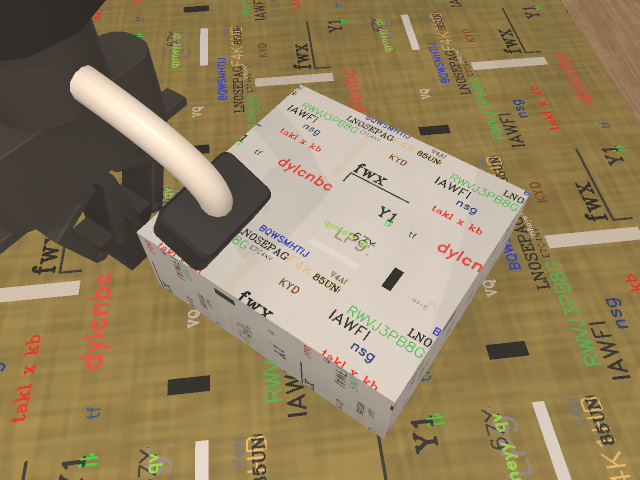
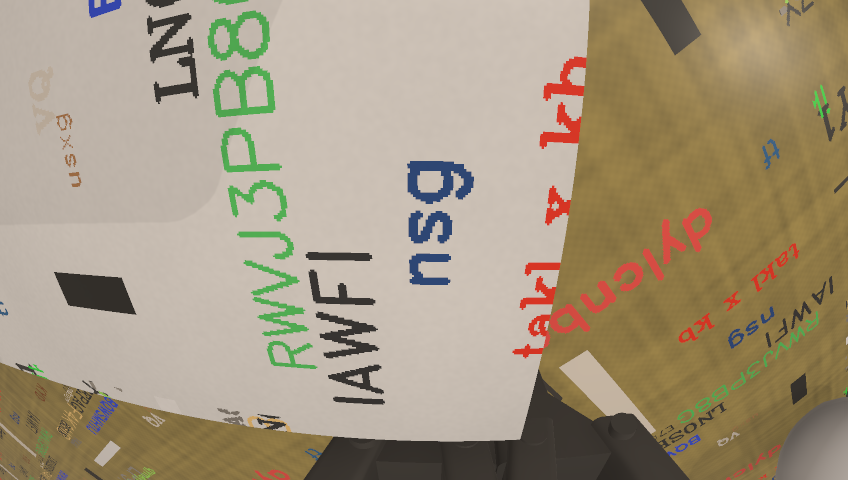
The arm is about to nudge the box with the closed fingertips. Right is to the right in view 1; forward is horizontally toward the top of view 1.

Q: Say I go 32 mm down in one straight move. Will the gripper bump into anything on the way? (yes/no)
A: yes
